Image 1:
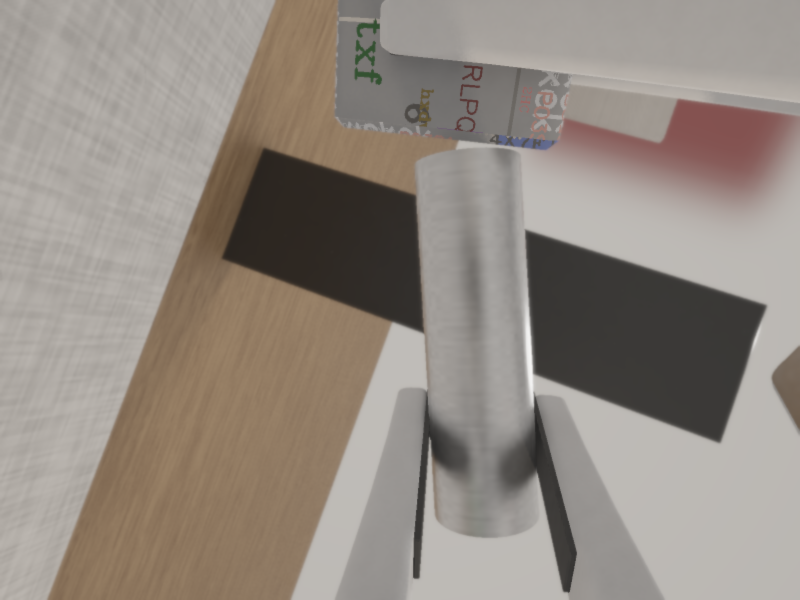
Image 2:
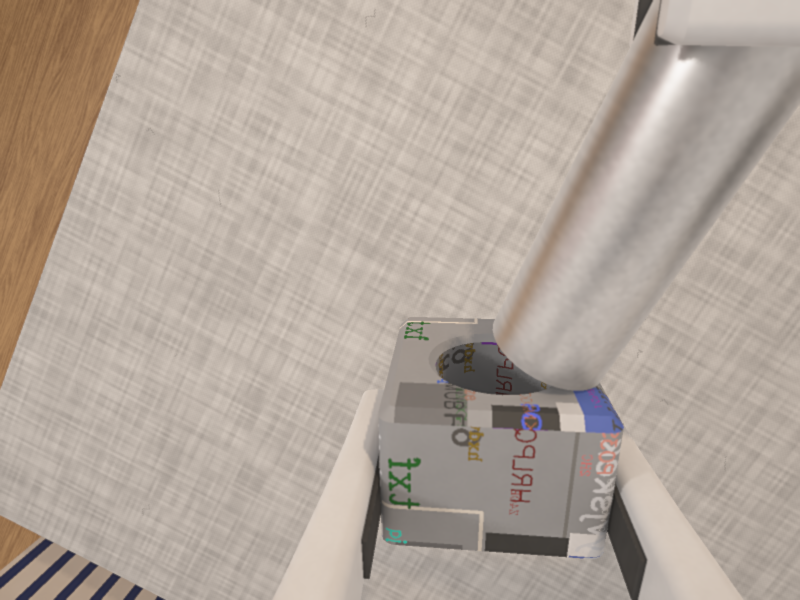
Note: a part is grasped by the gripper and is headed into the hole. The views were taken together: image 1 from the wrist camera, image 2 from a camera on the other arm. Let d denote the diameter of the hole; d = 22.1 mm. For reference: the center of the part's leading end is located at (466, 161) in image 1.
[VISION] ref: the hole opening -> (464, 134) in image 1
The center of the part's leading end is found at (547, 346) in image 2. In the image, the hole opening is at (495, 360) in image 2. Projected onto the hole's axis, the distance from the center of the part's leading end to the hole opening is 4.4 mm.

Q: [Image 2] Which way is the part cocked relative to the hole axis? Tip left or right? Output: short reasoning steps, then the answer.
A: Tip at (547, 346)
30 mm back along its center line: (640, 191)
If it were straight, that would be at (565, 169)
The difference has a component of 73.0 px right
At about 7.2 px/mm, that's 73.0 / 7.2 = 10.1 mm
Its back end leans asin(10.1 / 30) = 20° that way, so its tip points left
=> Left
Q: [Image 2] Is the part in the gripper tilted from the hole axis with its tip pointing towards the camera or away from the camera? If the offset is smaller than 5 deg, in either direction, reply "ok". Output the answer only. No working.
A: Away
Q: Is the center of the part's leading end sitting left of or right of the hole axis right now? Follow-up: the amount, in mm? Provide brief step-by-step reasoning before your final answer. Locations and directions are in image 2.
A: Tip at (547, 346), hole at (495, 360)
Gap along the axis ≈ 4.4 mm
Pushed straight in, it lands at (545, 369)
Its miss has a component of 50.5 px right
Scale that way ≈ 5.7 px/mm
Offset = 50.5 / 5.7 = 8.9 mm
=> Right, 8.9 mm
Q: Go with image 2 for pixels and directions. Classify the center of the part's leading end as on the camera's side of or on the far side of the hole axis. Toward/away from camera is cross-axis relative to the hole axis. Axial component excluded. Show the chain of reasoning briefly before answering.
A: Image 2: tip at (547, 346), hole at (495, 360)
Image 1: tip at (466, 161), hole at (464, 134)
Let g be the gap along the axis, d the offset away from image 2's camera, and s the offset to the right in image 2
s ≈ 8.9 mm
In image 2 it looks 3.2 mm out along the axis: 0.9 g + 0.44 d - 0.02 s = 3.2
In image 1 it looks 1.1 mm across the axis (right is positive): -1.0 d - 0.02 s = 1.1
Solving: g = 4.4 mm, d = -1.3 mm
=> Camera's side
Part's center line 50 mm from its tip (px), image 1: (480, 417)
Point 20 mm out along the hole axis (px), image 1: (452, 228)
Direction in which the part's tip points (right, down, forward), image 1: [-0.06, -1.00, -0.03]
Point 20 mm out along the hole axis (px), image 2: (502, 255)
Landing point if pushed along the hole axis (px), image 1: (470, 138)
